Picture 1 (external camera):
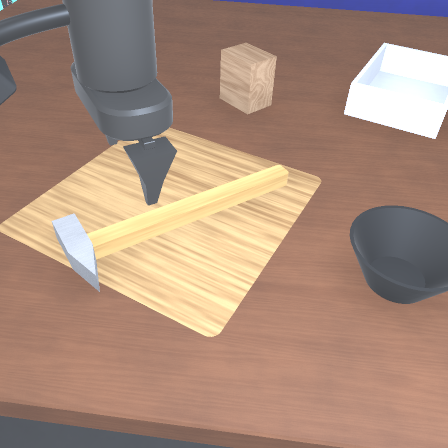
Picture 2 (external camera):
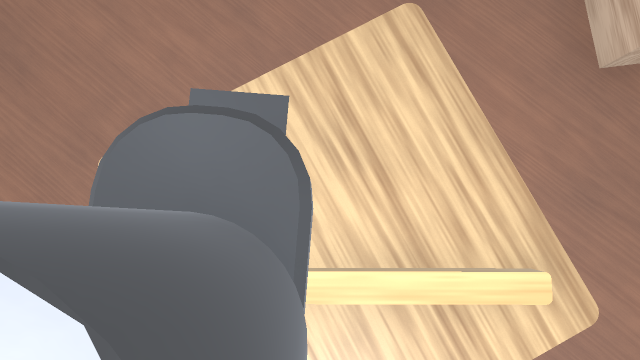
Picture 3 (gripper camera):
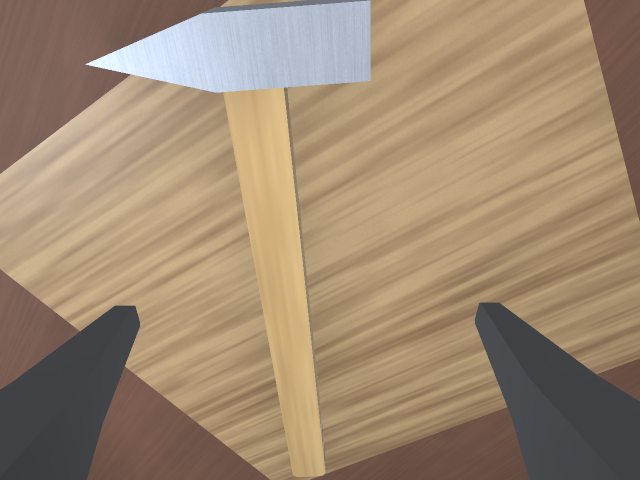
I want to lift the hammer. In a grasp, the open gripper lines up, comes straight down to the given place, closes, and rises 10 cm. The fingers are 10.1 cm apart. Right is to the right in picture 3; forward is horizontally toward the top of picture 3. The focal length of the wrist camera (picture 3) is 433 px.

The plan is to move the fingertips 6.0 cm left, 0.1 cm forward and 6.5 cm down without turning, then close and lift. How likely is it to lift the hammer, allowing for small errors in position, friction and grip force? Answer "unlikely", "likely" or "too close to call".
unlikely

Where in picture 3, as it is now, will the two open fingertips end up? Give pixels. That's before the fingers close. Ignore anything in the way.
(43, 209) and (285, 208)

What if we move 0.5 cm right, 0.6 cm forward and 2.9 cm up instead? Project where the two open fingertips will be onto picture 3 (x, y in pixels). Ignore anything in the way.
(110, 381) and (541, 375)

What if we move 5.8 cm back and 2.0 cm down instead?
(186, 388) and (433, 385)

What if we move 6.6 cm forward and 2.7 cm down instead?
(116, 58) and (490, 60)
